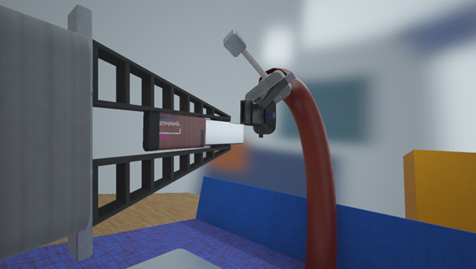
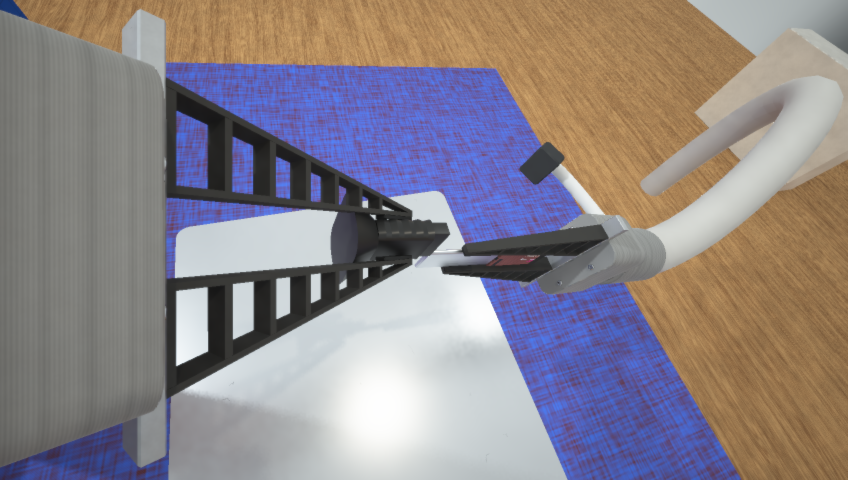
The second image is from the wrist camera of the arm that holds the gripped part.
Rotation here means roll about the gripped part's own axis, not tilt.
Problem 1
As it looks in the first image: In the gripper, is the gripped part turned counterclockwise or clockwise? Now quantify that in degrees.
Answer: clockwise, 30.2 deg
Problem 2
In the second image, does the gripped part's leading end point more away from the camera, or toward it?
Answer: away
